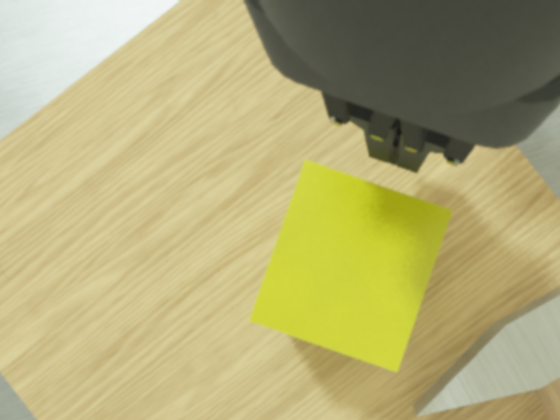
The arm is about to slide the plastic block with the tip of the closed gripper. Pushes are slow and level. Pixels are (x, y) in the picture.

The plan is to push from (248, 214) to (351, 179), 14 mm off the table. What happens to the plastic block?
It slides, and turns clockwise by about 40° (seen from above).
